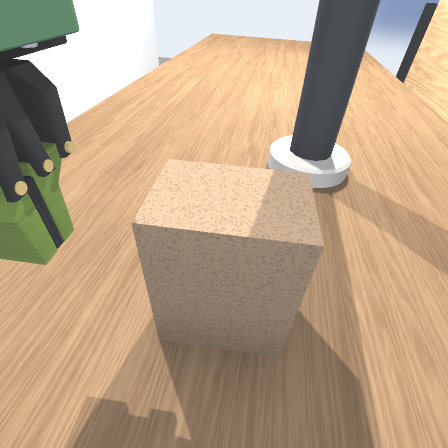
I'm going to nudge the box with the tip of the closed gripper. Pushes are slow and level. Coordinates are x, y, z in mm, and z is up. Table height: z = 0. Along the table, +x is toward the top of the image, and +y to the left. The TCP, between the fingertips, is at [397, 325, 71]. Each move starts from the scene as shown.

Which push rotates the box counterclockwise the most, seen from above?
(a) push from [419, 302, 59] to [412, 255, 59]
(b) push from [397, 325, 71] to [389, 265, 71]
(b)

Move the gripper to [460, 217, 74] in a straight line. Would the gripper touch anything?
Yes.

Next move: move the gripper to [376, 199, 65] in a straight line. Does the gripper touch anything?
Yes
